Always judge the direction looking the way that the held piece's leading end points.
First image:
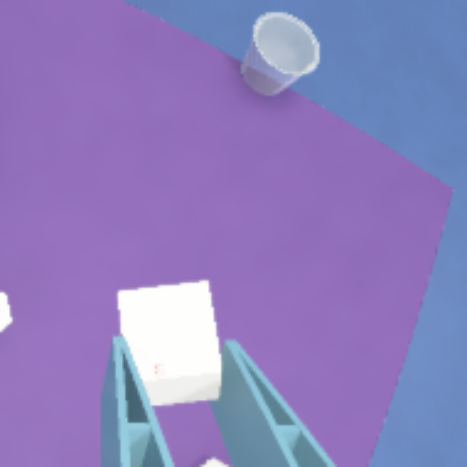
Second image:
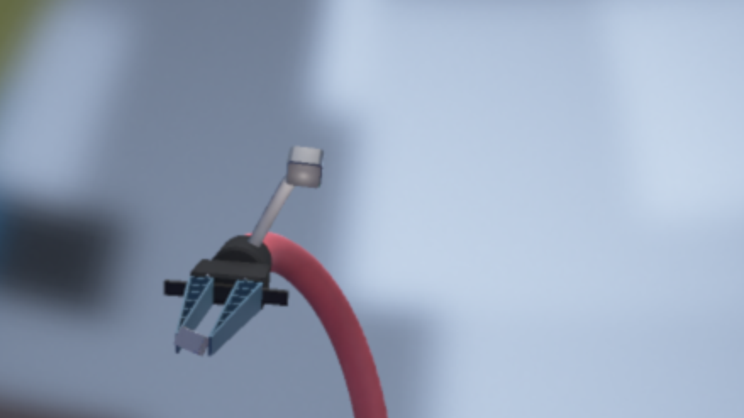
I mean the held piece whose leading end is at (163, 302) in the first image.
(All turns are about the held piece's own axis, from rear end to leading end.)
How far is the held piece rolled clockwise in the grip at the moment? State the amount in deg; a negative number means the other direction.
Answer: -18.1
